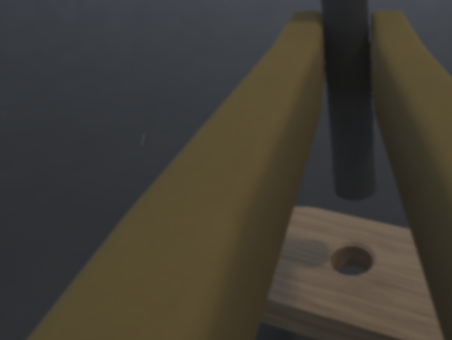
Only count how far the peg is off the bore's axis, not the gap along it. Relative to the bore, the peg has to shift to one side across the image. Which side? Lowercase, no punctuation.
left
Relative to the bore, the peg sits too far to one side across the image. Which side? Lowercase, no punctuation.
right
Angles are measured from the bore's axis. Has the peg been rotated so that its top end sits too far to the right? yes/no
no
